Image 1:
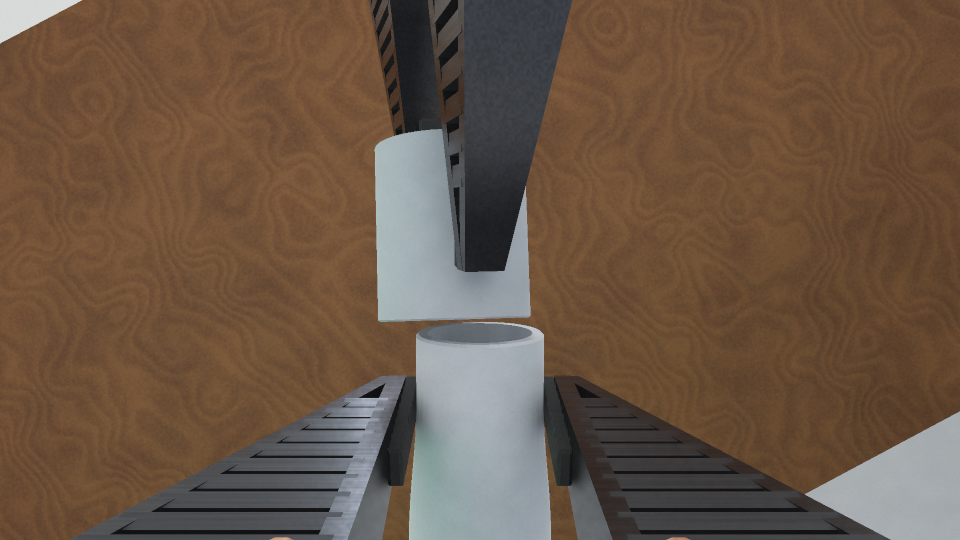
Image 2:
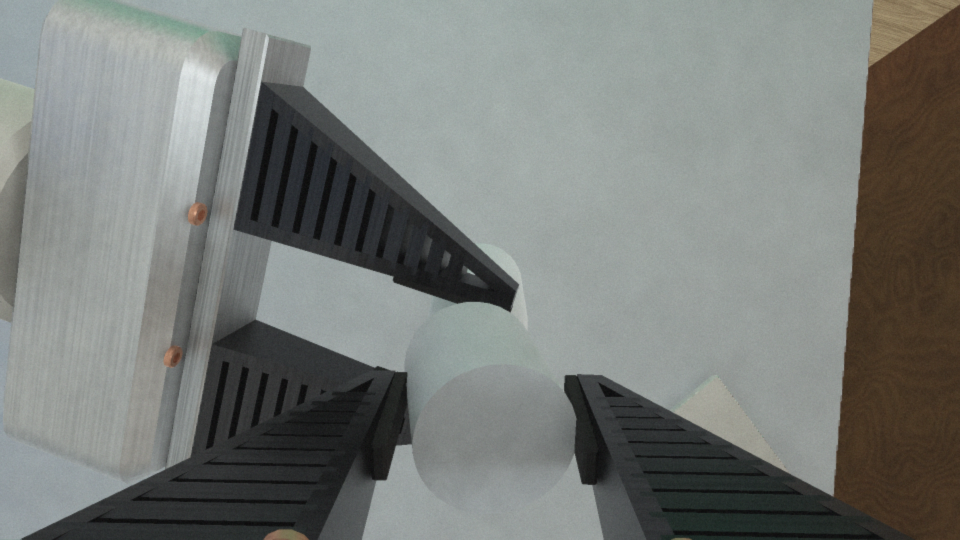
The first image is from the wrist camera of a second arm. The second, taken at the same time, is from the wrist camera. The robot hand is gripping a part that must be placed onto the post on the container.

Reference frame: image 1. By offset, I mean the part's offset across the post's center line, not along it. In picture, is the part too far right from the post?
No
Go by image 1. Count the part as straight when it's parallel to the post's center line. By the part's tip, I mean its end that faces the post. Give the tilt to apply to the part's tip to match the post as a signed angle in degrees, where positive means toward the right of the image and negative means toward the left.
-2°
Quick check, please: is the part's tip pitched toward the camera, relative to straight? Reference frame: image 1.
Yes
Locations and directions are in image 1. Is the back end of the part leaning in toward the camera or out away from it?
away
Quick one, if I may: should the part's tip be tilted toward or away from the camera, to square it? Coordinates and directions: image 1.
Away
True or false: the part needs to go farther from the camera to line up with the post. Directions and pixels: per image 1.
True
